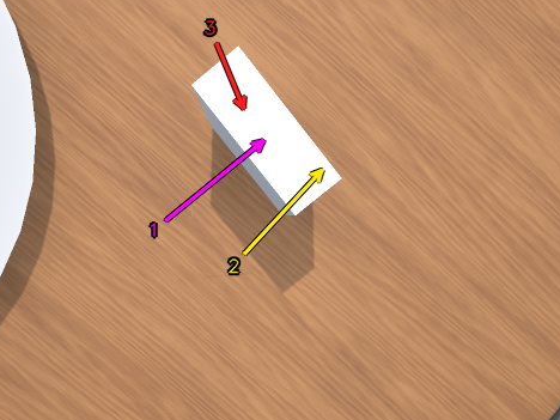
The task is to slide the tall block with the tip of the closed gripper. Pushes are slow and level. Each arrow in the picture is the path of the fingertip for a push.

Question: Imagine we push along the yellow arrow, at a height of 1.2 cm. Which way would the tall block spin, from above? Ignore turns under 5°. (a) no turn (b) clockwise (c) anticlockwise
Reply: c
